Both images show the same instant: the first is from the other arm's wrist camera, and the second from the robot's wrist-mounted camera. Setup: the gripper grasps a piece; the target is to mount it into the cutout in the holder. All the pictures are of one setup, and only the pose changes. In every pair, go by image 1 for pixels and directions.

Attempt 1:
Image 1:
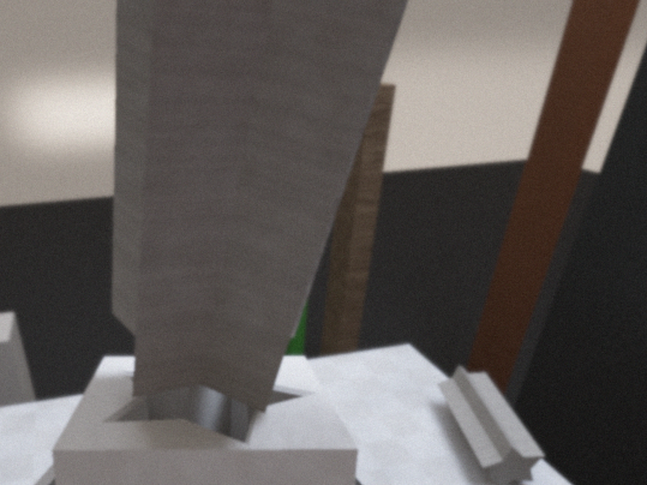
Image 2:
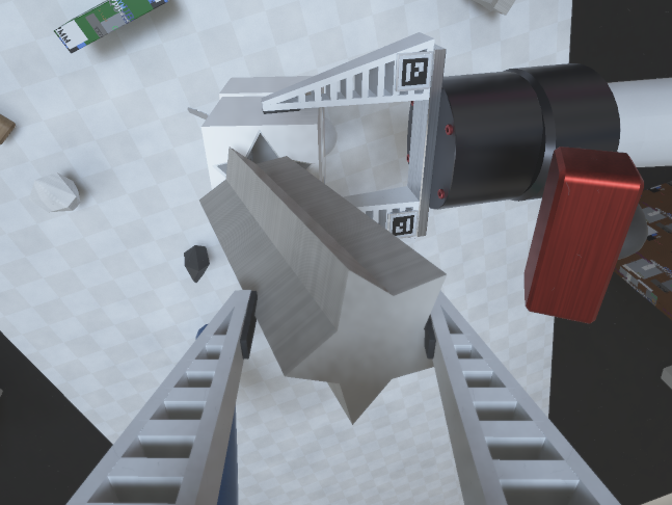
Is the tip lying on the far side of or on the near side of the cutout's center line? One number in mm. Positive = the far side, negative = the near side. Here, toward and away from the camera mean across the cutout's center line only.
5.1
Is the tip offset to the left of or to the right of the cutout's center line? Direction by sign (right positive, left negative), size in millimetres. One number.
-0.3
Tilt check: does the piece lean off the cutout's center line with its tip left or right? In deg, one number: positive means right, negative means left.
-8
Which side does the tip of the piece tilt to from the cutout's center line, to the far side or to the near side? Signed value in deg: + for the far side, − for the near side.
25
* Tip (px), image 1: [202, 344]

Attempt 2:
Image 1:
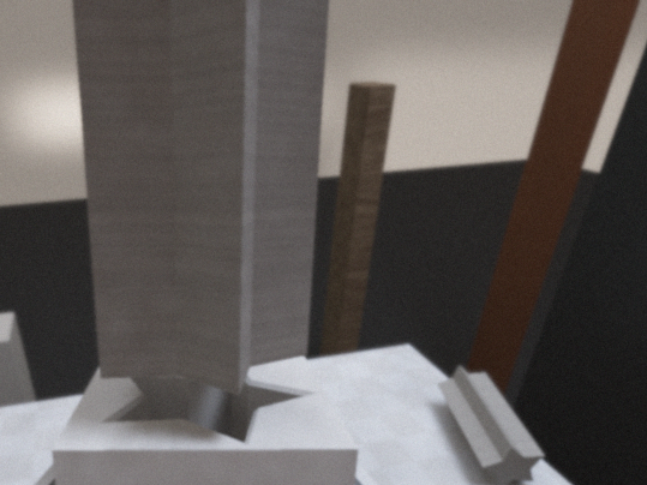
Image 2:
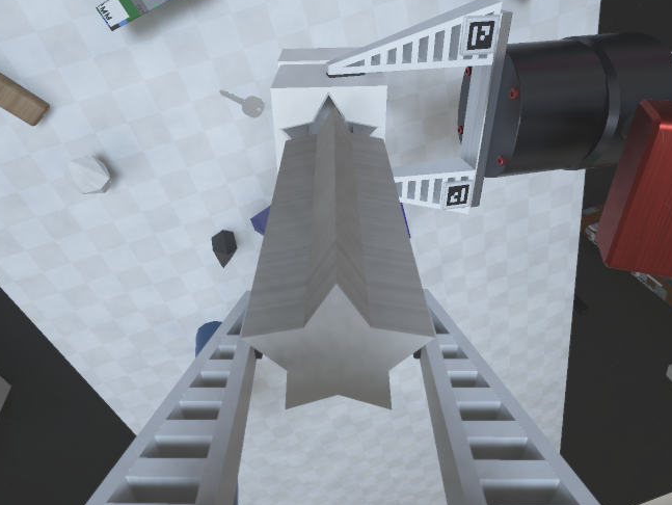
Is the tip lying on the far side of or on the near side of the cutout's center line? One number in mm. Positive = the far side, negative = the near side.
-2.1
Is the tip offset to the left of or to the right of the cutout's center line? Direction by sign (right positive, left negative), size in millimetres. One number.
-1.1
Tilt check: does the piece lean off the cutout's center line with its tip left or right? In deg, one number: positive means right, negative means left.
0
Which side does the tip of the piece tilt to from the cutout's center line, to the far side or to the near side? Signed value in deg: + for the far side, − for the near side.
0
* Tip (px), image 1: [199, 355]

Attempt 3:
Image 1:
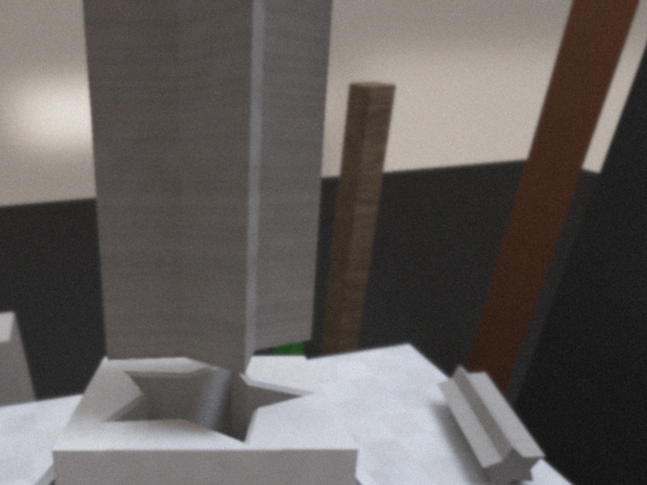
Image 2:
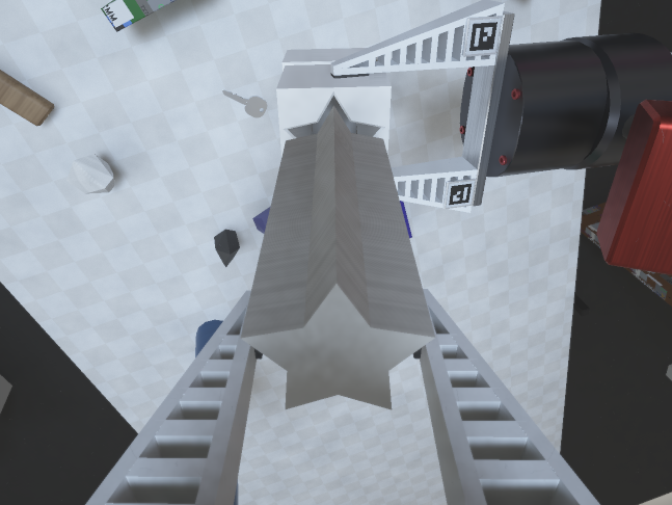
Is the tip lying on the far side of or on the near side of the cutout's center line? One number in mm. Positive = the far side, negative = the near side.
0.0
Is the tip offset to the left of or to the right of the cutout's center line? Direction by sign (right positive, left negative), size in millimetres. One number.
0.0
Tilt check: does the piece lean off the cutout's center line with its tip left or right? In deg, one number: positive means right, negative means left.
0
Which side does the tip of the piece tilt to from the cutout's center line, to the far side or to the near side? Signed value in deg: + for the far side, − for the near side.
0
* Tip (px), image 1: [204, 339]

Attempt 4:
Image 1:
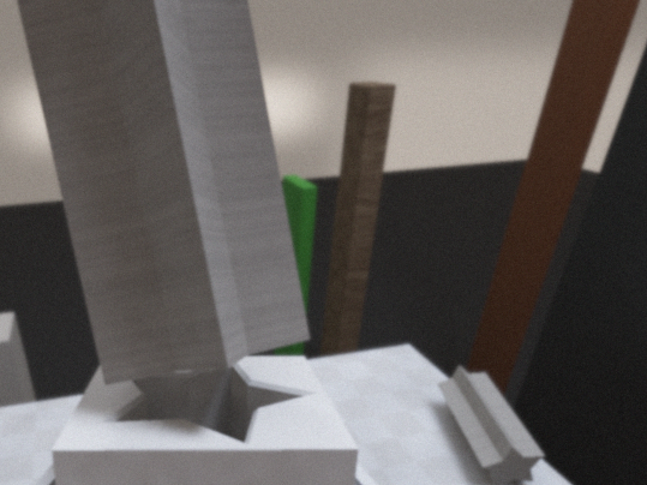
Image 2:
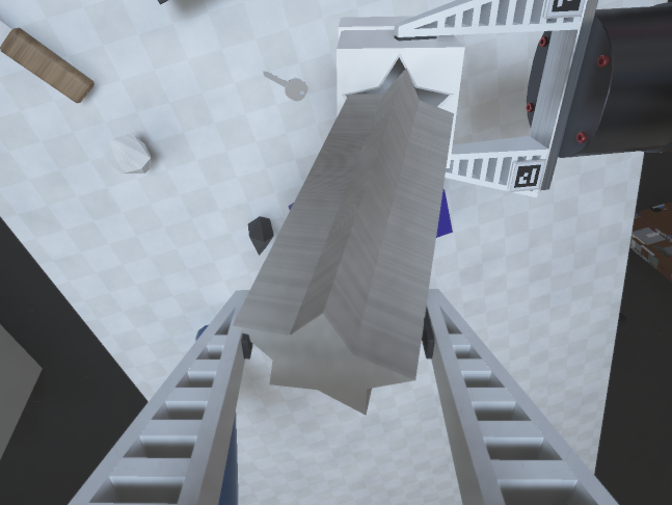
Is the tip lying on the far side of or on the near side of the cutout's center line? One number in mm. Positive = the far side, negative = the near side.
0.0
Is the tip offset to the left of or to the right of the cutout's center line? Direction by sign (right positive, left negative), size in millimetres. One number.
0.0
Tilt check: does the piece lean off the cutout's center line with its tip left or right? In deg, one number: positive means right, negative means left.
11
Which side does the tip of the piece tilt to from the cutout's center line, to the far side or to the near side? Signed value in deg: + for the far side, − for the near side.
-13
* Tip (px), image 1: [204, 359]

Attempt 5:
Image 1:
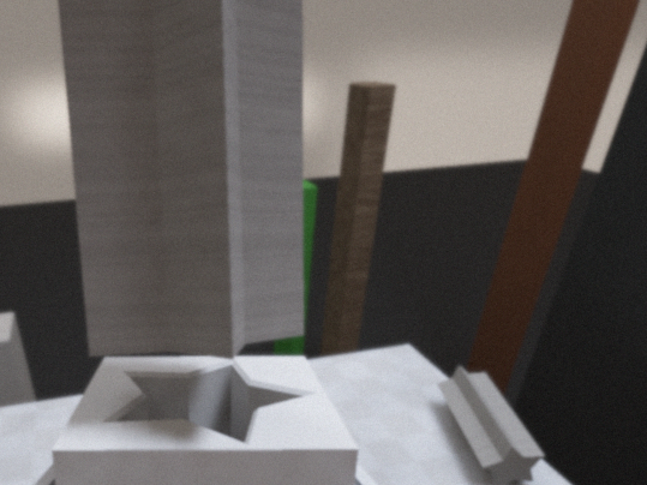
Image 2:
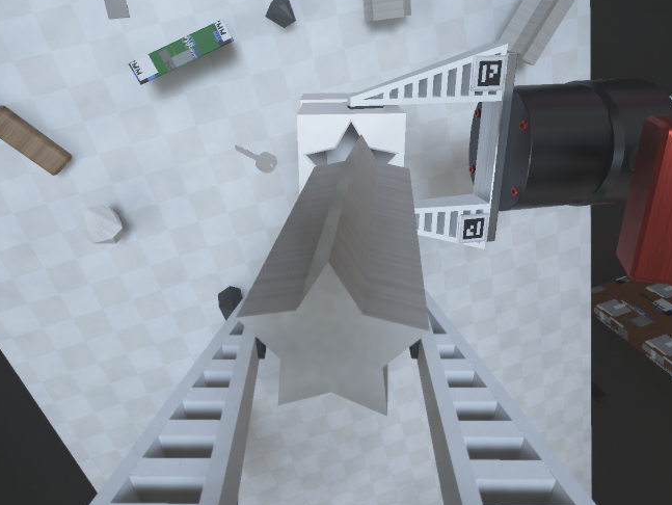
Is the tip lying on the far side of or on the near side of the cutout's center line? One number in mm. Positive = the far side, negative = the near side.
-4.0
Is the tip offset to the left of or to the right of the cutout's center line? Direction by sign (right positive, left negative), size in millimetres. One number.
-2.4
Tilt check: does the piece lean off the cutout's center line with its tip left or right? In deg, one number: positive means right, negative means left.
2
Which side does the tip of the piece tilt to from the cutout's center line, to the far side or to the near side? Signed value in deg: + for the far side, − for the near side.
-7
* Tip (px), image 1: [192, 339]
